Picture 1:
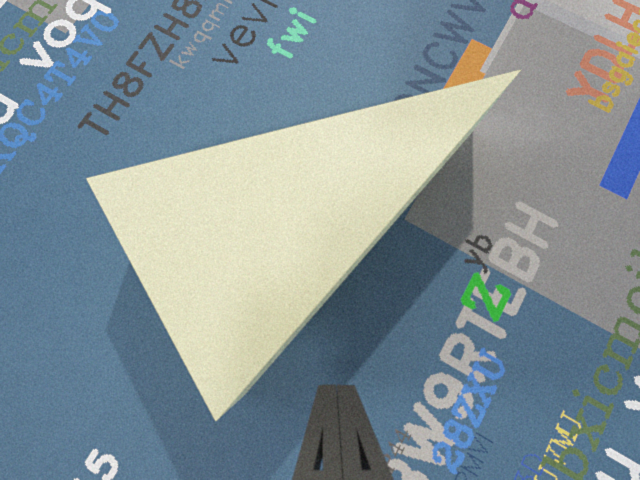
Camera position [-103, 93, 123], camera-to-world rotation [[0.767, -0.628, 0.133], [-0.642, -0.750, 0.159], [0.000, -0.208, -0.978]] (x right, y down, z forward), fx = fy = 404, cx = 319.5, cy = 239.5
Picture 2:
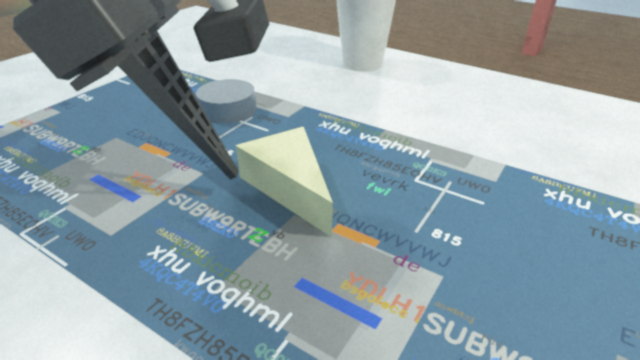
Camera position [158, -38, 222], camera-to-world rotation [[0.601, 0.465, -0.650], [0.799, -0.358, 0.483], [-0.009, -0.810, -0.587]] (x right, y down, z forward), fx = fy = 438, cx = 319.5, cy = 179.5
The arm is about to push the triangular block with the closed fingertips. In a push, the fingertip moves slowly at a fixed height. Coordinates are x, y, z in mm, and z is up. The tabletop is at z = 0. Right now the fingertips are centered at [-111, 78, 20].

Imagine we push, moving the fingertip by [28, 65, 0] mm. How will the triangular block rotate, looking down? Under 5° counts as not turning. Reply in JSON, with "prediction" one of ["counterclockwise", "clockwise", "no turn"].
{"prediction": "clockwise"}
